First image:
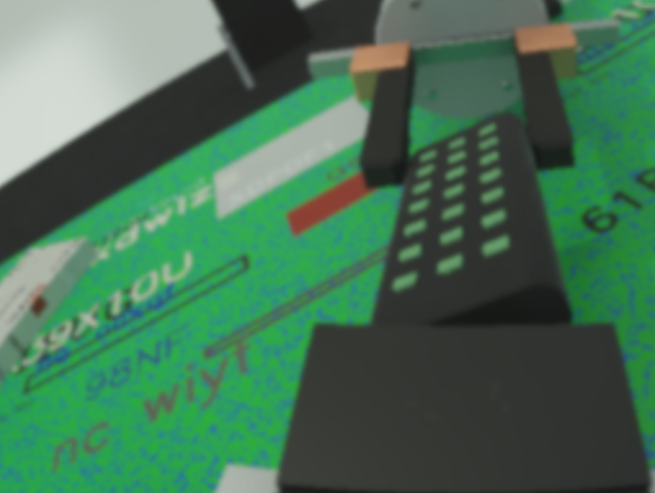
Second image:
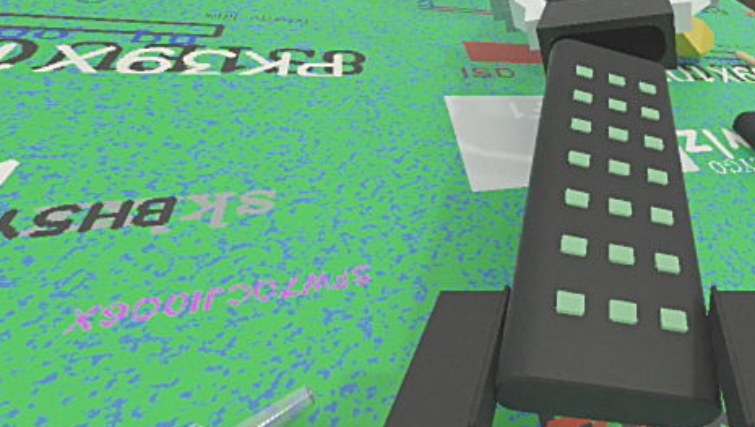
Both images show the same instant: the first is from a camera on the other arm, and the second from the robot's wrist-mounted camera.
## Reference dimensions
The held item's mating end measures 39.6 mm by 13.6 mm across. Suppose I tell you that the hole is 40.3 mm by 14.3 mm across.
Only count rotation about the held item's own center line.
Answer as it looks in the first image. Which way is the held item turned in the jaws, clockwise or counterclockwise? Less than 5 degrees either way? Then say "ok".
counterclockwise
